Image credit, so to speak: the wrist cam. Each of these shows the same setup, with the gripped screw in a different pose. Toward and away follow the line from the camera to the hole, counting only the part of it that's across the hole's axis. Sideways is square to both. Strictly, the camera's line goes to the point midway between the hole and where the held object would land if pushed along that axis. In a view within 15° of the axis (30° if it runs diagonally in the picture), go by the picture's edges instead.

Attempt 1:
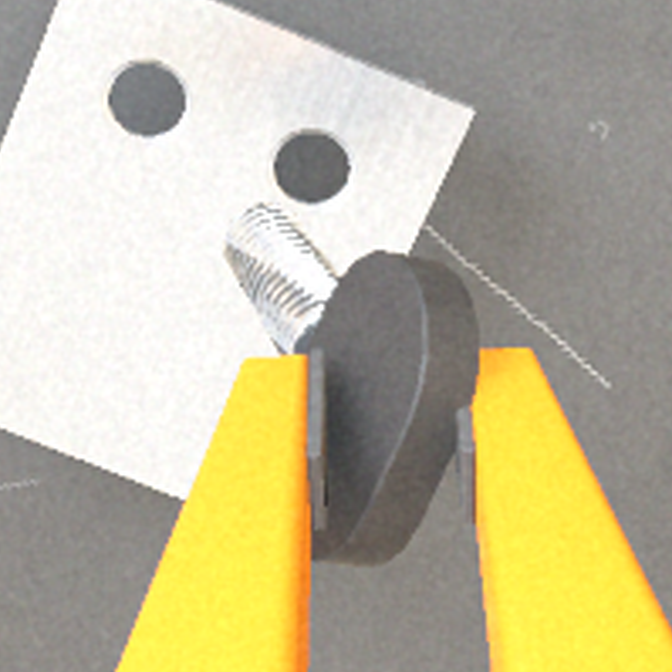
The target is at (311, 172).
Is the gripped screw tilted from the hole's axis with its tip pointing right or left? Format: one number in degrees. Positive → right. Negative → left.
-22
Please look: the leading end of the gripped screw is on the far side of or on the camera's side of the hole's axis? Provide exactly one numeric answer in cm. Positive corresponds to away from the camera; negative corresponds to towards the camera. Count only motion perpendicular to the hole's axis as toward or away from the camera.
-0.11
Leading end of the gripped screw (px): (261, 238)

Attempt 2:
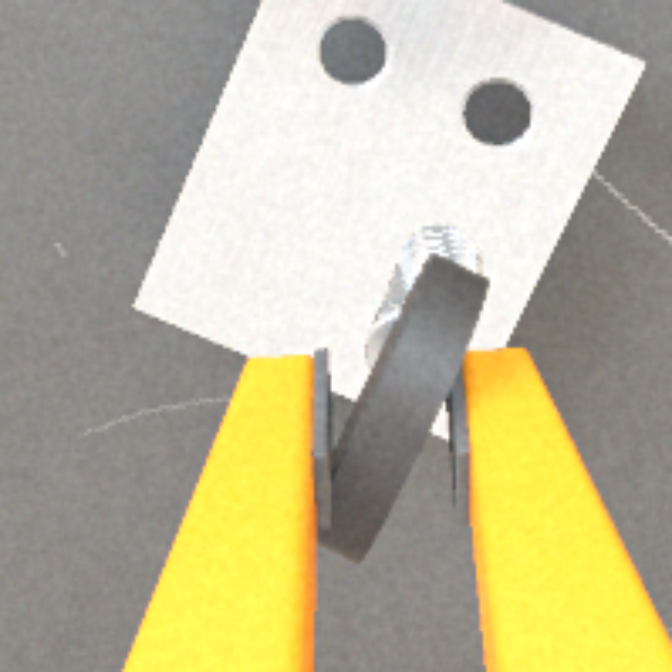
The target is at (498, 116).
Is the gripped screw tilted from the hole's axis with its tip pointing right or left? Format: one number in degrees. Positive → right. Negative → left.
8
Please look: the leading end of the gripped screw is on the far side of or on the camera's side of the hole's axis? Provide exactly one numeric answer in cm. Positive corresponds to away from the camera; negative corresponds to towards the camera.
0.05
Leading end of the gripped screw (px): (442, 261)

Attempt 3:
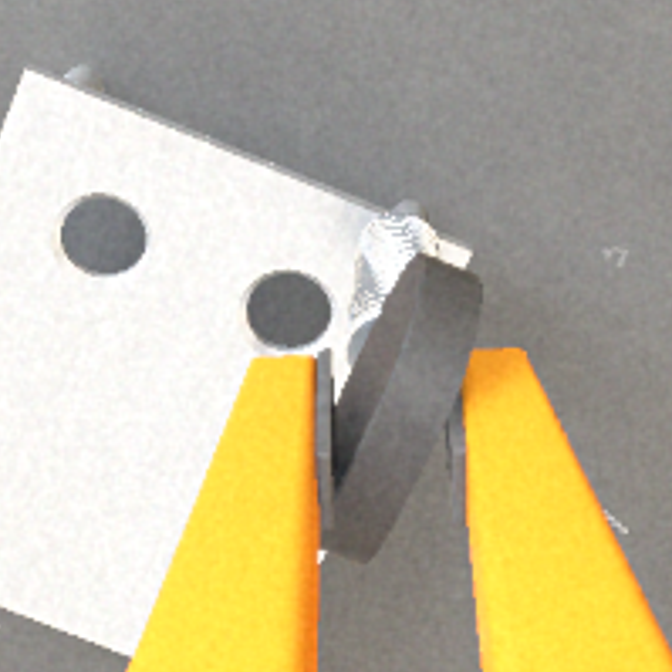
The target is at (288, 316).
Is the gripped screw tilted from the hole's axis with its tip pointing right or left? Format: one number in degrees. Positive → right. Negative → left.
2
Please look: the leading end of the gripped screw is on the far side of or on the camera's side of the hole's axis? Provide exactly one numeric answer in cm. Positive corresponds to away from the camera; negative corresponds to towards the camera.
-1.01
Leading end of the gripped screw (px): (398, 249)

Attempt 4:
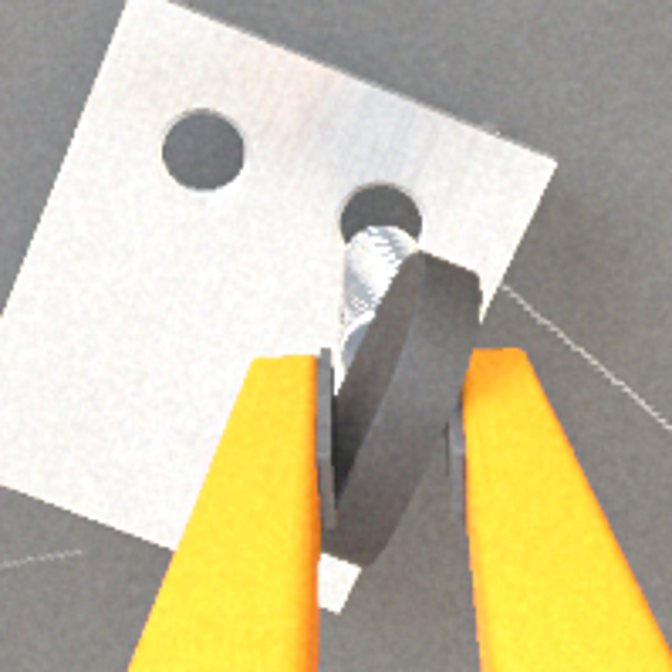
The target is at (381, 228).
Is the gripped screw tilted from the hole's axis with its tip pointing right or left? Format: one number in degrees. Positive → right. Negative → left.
0
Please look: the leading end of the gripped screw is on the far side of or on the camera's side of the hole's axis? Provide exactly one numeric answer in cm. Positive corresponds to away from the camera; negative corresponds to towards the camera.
0.00
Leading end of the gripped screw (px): (382, 262)

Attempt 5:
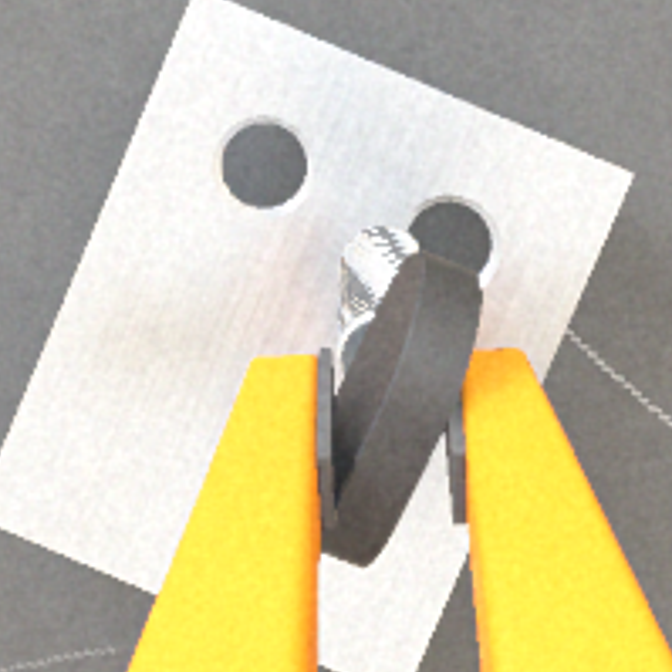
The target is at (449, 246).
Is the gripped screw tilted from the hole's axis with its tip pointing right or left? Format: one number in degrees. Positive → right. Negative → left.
0
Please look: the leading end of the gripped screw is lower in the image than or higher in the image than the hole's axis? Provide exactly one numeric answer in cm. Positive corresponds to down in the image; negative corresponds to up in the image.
0.16
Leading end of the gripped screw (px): (382, 262)

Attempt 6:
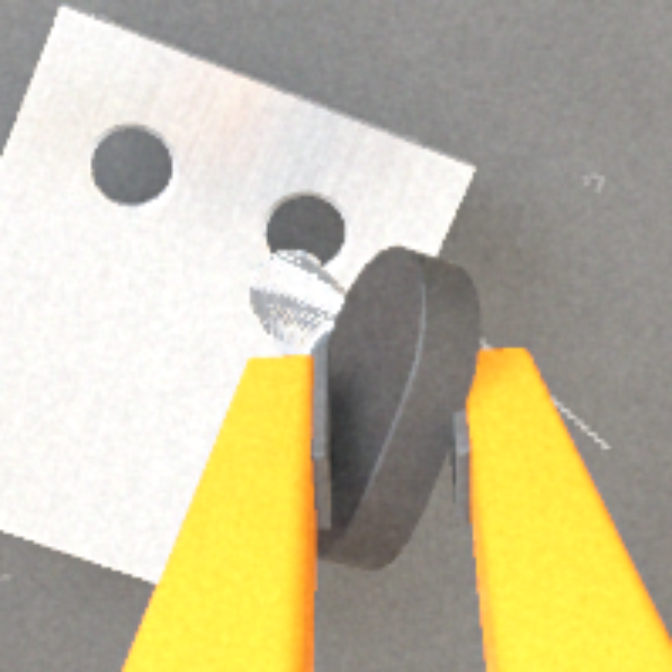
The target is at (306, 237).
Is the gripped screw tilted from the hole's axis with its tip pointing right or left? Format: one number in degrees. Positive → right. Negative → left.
-13
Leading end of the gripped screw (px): (287, 288)

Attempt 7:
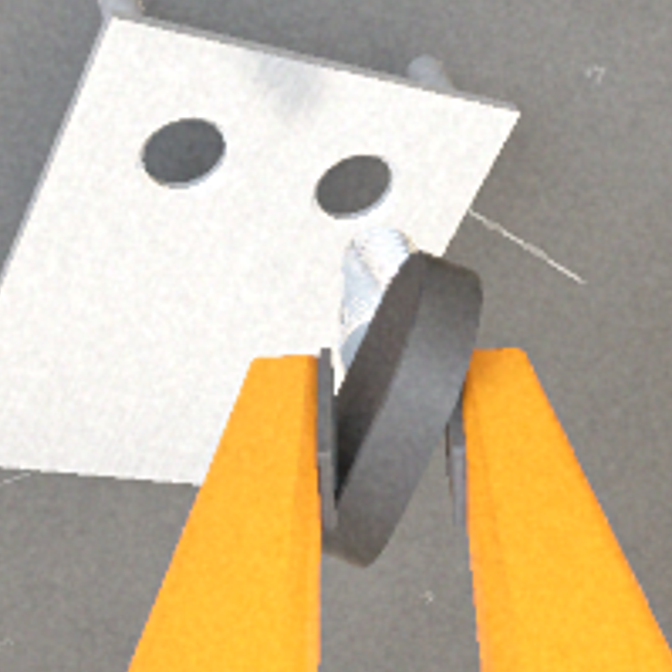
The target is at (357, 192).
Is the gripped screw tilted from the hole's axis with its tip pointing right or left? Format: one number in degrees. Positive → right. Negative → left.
9
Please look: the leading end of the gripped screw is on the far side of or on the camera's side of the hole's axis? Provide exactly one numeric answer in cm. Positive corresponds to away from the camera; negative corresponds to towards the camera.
-0.35
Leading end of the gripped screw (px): (382, 262)

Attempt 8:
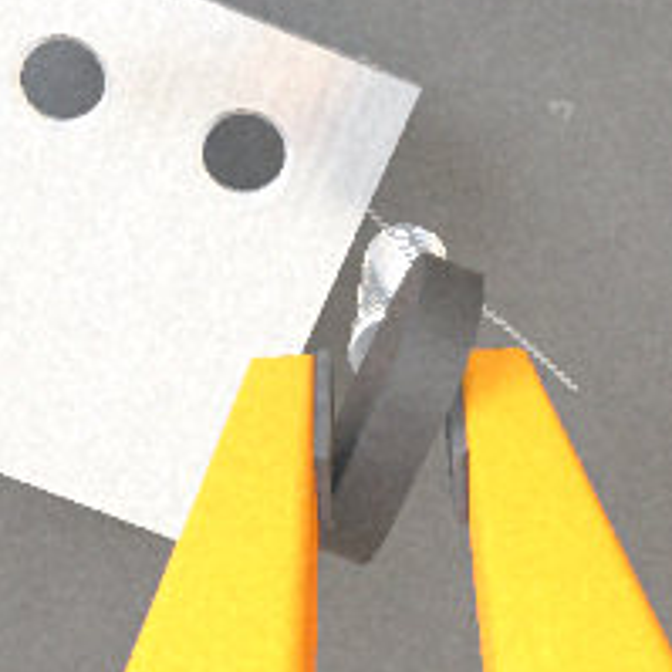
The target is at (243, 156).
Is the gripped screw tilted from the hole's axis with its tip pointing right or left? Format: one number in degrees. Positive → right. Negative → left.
4
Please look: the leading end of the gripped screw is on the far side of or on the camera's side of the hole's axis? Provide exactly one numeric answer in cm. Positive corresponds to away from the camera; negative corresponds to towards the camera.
0.81
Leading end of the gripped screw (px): (406, 261)
